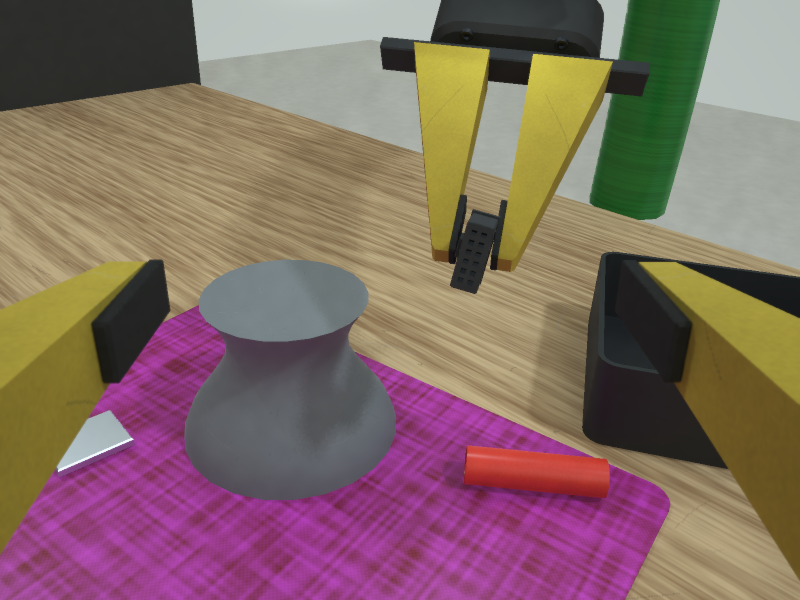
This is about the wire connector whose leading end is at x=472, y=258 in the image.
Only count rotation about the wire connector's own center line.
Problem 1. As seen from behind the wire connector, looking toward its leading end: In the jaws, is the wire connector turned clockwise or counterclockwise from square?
counterclockwise
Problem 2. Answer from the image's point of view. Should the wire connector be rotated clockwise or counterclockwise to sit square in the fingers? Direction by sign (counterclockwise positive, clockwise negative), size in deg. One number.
8
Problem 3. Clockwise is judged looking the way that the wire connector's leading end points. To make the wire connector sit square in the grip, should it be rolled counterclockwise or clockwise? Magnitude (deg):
8° clockwise
